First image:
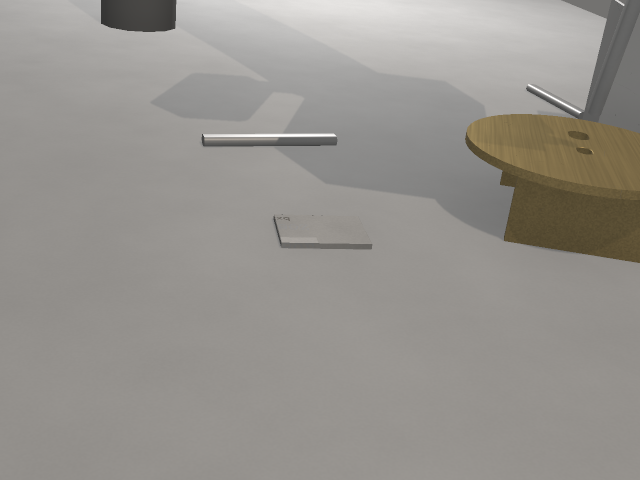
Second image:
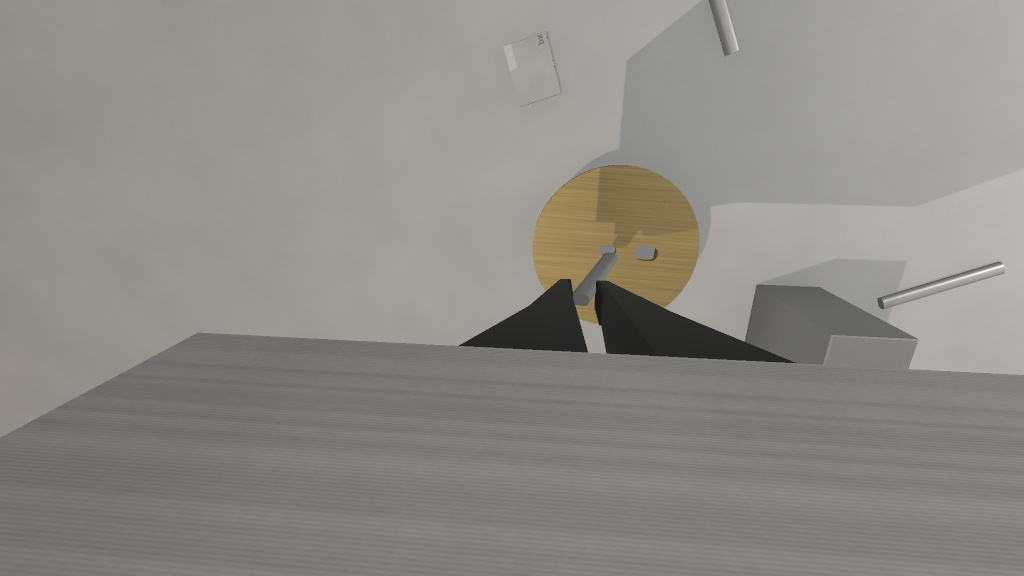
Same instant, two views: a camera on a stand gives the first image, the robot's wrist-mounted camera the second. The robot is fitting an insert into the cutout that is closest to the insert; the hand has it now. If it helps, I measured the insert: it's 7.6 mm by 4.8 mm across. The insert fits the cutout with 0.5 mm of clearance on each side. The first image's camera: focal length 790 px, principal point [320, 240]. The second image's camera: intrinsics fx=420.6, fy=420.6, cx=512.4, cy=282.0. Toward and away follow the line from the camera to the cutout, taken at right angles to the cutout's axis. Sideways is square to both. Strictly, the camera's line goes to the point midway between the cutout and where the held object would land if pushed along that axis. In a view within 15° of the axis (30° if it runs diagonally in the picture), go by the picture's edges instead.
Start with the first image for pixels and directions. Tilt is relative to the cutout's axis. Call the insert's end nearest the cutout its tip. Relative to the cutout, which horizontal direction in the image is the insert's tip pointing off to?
Left

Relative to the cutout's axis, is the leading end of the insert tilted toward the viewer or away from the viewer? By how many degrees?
away, 17 degrees

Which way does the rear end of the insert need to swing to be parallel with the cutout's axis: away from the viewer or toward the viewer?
away

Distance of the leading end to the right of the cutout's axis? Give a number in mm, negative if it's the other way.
0

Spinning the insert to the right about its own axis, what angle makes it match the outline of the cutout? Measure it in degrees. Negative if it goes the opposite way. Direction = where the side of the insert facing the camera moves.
-3

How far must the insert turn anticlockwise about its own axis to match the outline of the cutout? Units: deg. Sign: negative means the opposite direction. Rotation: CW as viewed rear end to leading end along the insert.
-3

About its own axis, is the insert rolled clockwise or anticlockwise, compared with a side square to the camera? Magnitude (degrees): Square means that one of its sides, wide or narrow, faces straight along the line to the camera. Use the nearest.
anticlockwise, 15 degrees
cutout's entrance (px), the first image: [584, 150]
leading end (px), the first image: [594, 110]
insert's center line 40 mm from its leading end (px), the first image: [630, 12]
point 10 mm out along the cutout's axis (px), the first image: [590, 125]
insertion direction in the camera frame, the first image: [-0.10, 0.90, 0.42]
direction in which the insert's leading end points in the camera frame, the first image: [-0.07, 0.73, 0.68]
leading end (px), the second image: [610, 257]
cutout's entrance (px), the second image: [607, 250]
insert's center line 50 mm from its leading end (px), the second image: [587, 288]
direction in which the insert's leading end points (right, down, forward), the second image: [0.39, -0.31, 0.87]
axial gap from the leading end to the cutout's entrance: 16 mm
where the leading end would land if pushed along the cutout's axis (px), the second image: [606, 250]
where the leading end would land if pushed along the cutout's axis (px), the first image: [584, 151]
